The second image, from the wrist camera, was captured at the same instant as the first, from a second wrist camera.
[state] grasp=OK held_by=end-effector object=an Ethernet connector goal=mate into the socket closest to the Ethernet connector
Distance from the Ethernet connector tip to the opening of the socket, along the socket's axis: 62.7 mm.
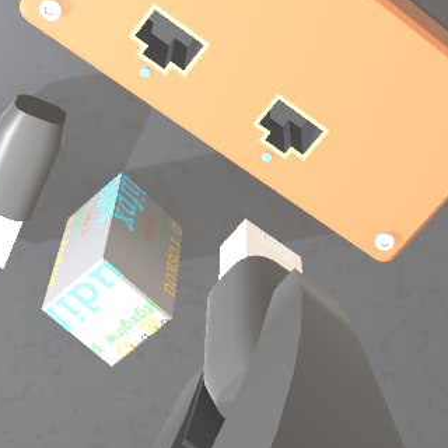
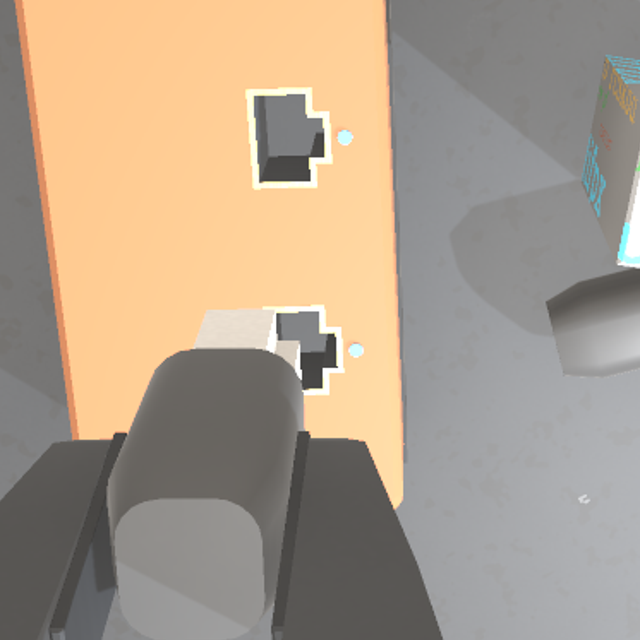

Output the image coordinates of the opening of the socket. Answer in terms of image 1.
(291, 127)
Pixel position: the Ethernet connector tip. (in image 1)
(261, 251)
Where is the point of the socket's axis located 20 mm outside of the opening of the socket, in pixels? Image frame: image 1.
(294, 166)
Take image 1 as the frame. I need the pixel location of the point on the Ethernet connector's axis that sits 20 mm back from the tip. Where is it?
(262, 317)
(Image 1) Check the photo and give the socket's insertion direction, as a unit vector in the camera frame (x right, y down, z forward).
[-0.11, -0.47, 0.88]
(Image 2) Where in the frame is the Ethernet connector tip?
(244, 364)
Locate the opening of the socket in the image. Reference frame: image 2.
(282, 138)
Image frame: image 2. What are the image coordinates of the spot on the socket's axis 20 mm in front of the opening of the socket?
(269, 176)
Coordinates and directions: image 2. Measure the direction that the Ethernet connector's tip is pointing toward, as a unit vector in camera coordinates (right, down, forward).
[-0.04, -0.35, 0.94]
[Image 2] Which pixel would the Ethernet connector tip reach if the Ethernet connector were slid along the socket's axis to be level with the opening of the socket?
(291, 194)
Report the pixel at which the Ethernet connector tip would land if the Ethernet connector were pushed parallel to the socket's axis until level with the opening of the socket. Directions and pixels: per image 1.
(259, 108)
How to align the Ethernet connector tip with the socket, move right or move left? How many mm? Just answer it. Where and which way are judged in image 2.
Left, 3.5 mm
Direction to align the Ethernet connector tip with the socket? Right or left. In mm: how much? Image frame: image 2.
Left, 3.5 mm
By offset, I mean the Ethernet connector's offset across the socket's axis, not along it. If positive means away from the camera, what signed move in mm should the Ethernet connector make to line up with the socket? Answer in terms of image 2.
-7.1 mm
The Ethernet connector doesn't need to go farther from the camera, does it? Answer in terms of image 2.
No, it doesn't.
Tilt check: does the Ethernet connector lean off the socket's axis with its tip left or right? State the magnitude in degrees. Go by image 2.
Left, 0.4 degrees
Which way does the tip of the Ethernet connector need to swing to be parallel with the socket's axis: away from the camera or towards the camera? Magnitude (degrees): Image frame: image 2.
Towards, 1.0 degrees
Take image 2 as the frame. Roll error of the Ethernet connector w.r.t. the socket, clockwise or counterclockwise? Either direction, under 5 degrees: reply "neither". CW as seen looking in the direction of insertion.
neither
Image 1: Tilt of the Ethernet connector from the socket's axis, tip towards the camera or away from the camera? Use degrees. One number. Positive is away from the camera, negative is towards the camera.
-1.1
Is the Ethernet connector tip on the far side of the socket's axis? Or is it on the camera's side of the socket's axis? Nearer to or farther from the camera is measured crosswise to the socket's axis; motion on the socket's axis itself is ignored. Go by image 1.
Camera's side
